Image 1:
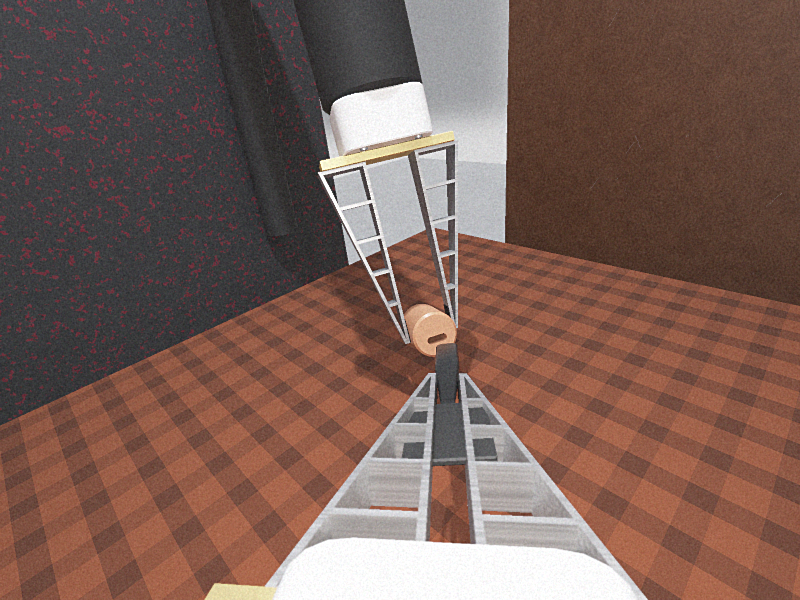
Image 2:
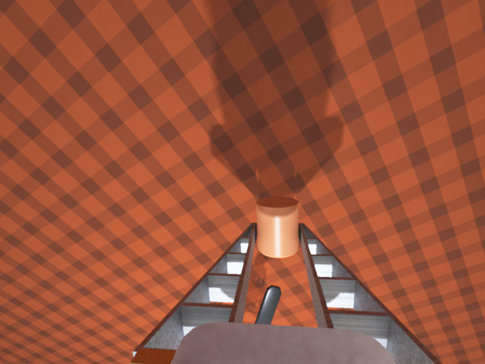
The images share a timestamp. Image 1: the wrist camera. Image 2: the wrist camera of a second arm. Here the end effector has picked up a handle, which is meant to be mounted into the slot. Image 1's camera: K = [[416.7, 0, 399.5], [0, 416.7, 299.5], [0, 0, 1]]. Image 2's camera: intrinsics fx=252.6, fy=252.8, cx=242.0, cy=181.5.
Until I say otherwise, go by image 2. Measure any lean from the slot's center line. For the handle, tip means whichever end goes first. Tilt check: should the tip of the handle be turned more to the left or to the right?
left
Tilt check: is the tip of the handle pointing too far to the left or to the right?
right
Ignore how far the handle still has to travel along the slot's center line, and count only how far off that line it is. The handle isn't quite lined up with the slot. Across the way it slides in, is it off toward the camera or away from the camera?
toward
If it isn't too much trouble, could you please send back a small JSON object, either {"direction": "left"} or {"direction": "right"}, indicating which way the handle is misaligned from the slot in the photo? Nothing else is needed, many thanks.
{"direction": "left"}
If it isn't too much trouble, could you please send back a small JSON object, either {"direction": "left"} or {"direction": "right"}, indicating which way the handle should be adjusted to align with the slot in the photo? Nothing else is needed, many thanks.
{"direction": "right"}
